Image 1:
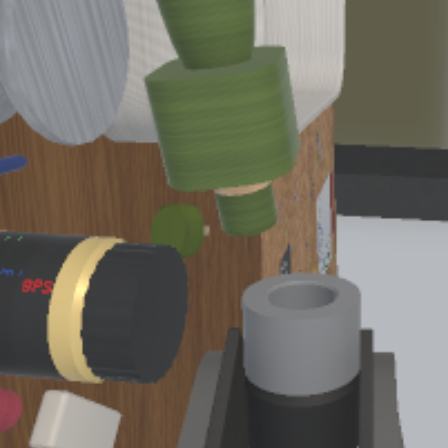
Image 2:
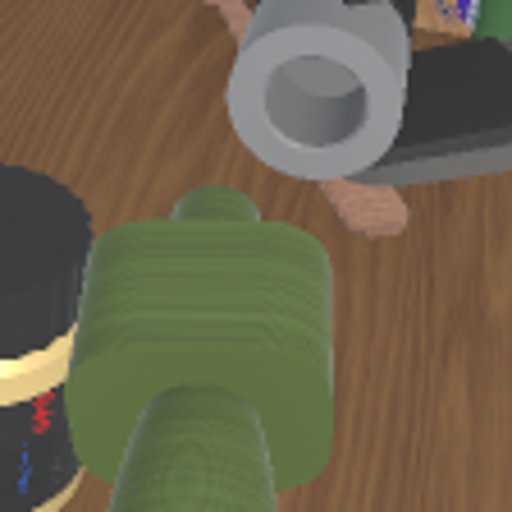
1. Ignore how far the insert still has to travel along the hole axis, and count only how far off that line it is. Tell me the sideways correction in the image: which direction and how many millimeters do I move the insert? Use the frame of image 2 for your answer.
Right, 6.8 mm
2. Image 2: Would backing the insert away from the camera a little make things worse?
Yes
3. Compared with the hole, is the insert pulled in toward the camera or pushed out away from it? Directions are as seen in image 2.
Pushed out
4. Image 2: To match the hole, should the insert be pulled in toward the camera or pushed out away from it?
Pulled in
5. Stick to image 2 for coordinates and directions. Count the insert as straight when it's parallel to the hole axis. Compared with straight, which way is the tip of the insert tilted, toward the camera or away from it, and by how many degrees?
Toward the camera, 5°
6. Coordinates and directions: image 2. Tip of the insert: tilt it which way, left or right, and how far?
9° to the right
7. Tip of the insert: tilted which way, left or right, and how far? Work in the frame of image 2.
9° to the left
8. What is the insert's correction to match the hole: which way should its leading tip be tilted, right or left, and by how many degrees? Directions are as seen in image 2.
Right, 9 degrees
